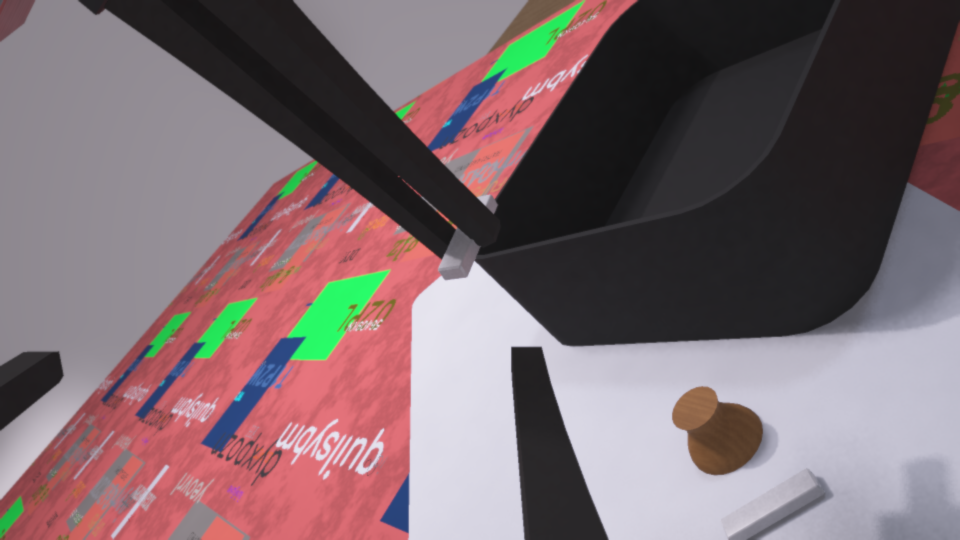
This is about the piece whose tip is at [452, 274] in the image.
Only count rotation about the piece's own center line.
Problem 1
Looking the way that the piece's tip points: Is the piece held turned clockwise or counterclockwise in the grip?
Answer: Counterclockwise
